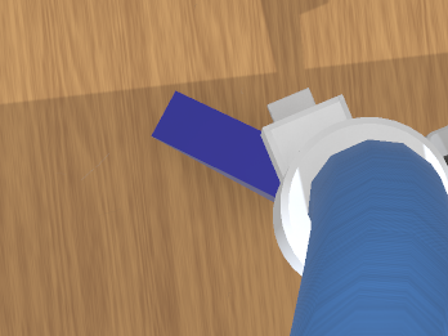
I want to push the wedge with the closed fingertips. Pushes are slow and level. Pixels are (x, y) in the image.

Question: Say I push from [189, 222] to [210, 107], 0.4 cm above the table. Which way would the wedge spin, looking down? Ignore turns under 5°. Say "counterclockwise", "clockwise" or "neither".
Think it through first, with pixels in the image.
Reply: In the image, it goes mostly up.
The center of mass is at [243, 154].
The push's line passes left of the center of mass.
Pushing up, left of the center of mass, turns it clockwise.
Answer: clockwise
